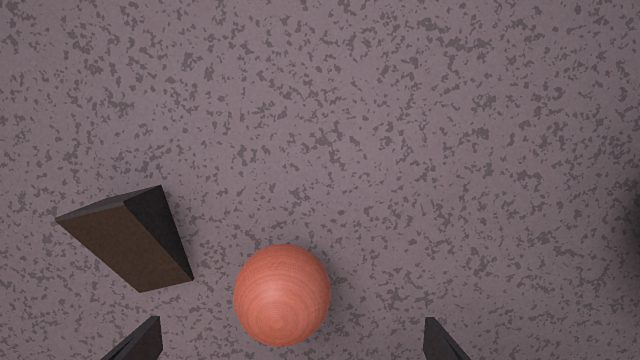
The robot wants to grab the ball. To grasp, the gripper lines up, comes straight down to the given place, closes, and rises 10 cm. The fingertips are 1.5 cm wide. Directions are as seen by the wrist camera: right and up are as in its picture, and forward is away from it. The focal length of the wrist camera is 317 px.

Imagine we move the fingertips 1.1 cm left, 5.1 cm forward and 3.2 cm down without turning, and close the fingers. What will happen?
It slips out as the fingers close.

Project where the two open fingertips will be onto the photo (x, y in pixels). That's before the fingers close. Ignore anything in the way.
(186, 345) and (375, 346)

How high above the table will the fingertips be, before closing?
3.4 cm
